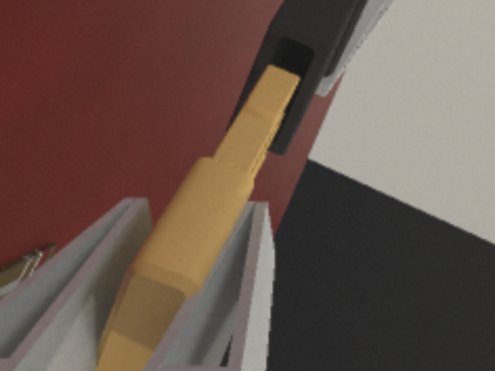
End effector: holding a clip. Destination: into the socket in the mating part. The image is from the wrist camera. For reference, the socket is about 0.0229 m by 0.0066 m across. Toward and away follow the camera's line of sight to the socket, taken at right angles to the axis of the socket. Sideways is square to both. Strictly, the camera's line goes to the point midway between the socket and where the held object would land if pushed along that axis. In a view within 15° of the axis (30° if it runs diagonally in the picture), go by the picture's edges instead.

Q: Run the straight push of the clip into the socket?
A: Yes. It's lined up and straight, so slide it straight in.

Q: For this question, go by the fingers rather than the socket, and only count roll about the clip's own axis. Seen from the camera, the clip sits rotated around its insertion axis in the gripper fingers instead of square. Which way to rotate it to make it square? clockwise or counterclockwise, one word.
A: counterclockwise
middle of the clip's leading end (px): (266, 113)
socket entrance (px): (277, 91)
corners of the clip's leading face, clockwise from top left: (268, 63), (300, 77), (263, 160), (233, 148)
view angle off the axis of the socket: 44 degrees
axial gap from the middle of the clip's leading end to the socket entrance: 5.2 mm
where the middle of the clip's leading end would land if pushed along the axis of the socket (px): (277, 93)
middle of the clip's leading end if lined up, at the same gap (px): (265, 111)
